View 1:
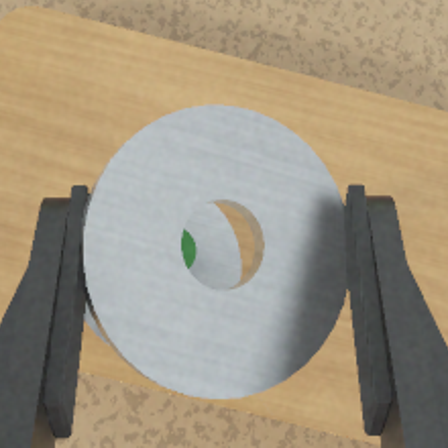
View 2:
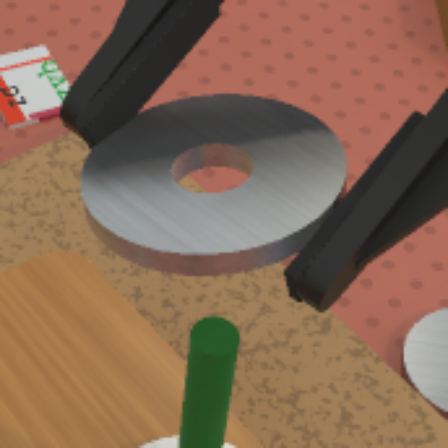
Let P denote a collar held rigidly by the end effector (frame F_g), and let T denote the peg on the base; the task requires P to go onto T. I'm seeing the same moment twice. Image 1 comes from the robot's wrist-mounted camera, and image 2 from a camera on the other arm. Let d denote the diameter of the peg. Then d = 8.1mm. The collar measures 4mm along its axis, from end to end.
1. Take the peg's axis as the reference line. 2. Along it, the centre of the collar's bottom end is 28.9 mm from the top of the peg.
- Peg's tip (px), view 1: (172, 250)
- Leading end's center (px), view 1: (214, 246)
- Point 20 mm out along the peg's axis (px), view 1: (180, 242)
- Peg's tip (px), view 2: (215, 336)
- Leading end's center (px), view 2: (214, 191)
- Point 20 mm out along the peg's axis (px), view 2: (226, 251)
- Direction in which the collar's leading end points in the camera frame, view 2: [0.09, 0.71, 0.69]
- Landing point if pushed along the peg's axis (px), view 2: (199, 318)
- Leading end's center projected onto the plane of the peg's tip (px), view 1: (196, 258)

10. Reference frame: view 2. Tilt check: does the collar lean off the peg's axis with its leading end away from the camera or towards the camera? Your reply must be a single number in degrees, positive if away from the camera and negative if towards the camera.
-6.2

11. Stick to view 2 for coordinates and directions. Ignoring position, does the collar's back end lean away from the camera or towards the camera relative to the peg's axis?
Away

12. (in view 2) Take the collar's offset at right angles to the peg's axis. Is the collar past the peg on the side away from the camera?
Yes

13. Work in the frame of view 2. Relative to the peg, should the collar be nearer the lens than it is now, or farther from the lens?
Nearer

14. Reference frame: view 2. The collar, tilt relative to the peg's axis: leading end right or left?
Right

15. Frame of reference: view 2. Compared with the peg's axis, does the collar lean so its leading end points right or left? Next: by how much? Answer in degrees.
9.3° right

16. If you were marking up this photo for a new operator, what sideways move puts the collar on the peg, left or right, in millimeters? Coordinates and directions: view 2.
Right, 3 mm
